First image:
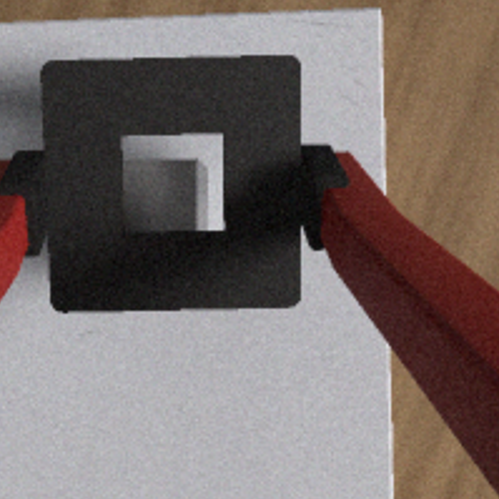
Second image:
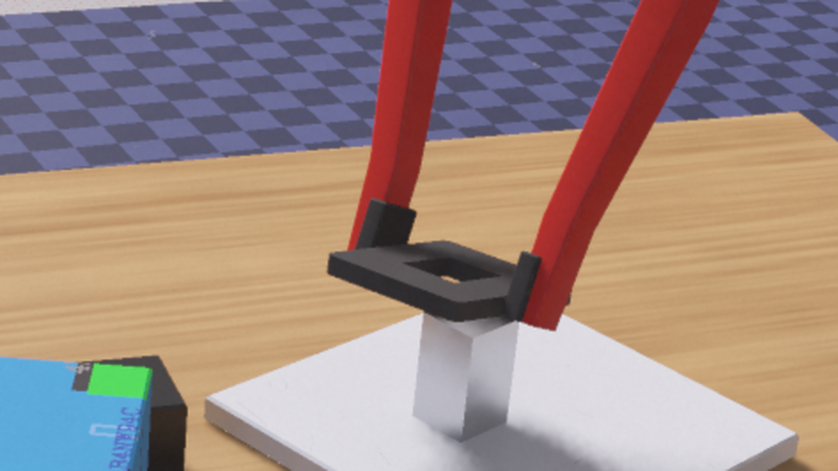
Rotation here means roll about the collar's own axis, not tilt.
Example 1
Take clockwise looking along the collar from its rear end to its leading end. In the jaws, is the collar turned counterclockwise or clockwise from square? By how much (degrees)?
0°
